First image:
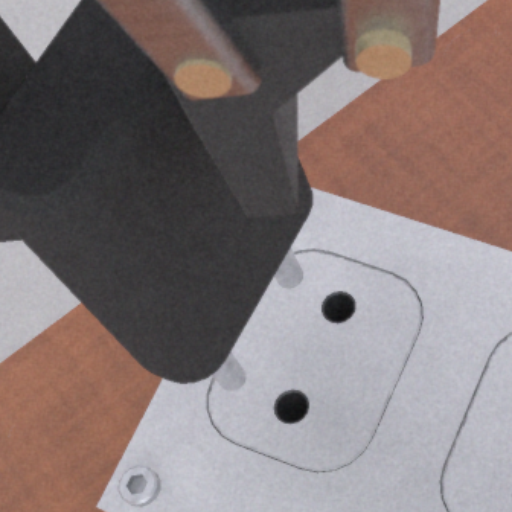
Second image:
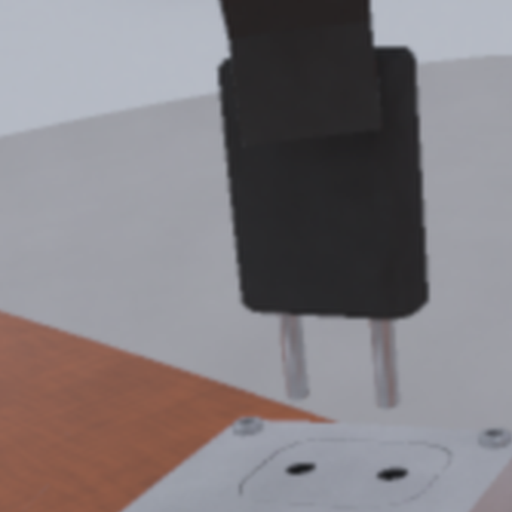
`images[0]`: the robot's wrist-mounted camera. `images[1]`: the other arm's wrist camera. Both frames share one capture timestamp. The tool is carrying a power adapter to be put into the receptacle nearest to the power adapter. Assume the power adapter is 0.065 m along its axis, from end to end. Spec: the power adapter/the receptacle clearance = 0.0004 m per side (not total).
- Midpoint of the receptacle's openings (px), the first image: (315, 356)
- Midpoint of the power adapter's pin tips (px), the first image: (262, 327)
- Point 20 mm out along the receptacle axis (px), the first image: (284, 308)
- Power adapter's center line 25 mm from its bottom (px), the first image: (214, 251)
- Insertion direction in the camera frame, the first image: [0.08, 0.35, 0.93]
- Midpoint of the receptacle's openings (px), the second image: (345, 471)
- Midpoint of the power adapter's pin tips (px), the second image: (342, 401)
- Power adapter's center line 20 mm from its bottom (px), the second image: (333, 299)
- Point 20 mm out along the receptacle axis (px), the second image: (332, 370)
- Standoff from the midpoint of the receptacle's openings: 11.8 mm
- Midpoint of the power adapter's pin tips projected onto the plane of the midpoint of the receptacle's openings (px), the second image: (349, 459)
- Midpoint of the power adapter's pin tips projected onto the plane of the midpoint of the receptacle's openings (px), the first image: (281, 354)
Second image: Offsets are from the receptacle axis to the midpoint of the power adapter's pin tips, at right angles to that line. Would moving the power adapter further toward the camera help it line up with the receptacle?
Yes
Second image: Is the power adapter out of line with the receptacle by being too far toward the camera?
No
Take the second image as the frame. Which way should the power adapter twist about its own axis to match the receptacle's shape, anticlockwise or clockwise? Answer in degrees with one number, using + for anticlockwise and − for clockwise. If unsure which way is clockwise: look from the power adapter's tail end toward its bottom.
2
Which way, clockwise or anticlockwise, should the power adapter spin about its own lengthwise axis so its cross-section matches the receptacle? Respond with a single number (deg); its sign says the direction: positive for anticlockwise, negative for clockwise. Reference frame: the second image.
2
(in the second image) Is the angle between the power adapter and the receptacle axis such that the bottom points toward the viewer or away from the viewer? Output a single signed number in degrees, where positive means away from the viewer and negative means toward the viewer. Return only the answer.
1
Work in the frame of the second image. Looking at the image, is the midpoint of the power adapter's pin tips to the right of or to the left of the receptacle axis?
Right
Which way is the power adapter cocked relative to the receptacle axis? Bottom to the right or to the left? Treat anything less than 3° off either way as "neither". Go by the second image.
neither
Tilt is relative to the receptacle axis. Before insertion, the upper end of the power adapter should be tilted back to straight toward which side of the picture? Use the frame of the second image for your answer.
Left
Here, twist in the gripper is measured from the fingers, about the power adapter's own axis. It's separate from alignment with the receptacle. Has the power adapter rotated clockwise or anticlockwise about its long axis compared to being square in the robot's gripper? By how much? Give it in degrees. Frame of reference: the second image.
28° clockwise
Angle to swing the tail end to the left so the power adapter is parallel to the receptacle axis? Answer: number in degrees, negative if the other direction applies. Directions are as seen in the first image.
1
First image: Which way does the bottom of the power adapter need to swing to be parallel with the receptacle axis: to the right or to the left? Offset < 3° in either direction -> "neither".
neither
